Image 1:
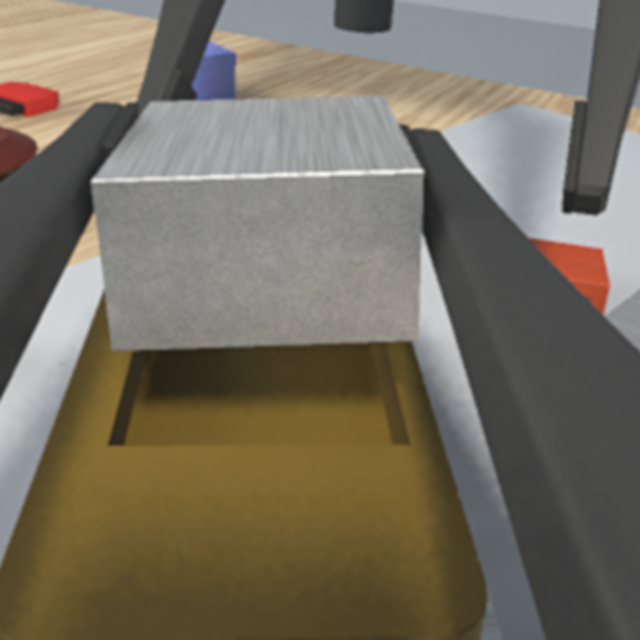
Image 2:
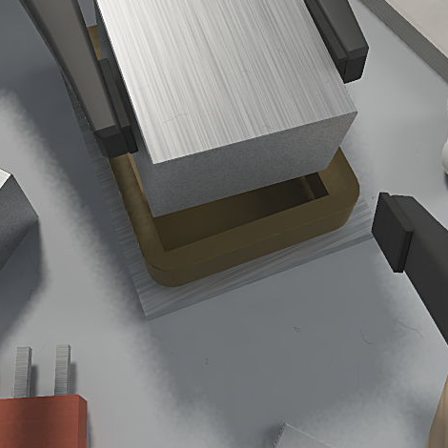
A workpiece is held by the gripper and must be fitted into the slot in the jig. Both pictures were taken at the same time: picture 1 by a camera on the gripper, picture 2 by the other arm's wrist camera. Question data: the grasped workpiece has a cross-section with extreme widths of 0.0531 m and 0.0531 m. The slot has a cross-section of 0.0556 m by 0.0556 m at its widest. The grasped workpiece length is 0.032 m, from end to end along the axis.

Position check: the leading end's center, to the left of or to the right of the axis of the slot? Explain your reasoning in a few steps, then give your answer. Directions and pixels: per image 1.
Leading end at [269, 277], slot at [261, 353]
Gap along the axis ≈ 19.7 mm
Pushed straight in, it lands at [267, 356]
Its miss has a component of 6.0 px to the right
Scale that way ≈ 4.61 px/mm
Offset = 6.0 / 4.61 = 1.3 mm
Answer: Right
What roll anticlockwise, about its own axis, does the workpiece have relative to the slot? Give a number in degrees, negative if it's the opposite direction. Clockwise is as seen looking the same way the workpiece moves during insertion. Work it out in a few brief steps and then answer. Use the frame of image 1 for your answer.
Across its leading end, its midline runs from [141, 281] to [398, 273]
Matched to the slot, that would run from [140, 283] to [397, 271]
So it's rolled about 2° clockwise
Answer: -2
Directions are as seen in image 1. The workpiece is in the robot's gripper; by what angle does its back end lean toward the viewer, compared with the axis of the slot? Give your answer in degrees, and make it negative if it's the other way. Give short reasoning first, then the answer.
If it were straight, the workpiece would be seen about 60° from end-on
It's seen about 63° from end-on
Its back end leans 63 - 60 = 3° away from the viewer, so its leading end points toward the viewer
Answer: -3
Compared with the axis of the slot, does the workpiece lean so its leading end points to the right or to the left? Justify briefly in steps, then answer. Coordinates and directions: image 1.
Leading end at [269, 277]
30 mm back along its center line: [263, 137]
If it were straight, that would be at [274, 140]
The difference has a component of 10.5 px to the left
At about 5.2 px/mm, that's 10.5 / 5.2 = 2.0 mm
Its back end leans asin(2.0 / 30) = 4° that way, so its leading end points to the right
Answer: Right
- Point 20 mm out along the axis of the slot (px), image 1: [263, 273]
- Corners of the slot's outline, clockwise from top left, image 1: [150, 285], [371, 288], [410, 444], [107, 445]
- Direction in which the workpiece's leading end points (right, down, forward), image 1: [0.02, 0.94, 0.33]
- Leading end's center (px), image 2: [212, 116]
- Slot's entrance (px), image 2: [216, 151]
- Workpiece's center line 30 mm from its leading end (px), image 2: [222, 53]
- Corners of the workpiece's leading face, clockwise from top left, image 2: [101, 64], [262, 29], [326, 169], [153, 218]
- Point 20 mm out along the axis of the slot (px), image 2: [217, 116]
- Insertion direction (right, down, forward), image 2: [-0.02, 0.41, 0.91]
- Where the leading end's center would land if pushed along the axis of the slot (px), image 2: [212, 150]
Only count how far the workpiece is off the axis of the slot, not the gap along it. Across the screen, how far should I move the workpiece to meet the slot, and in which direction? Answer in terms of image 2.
1.5 mm to the right
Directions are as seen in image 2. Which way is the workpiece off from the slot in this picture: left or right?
left
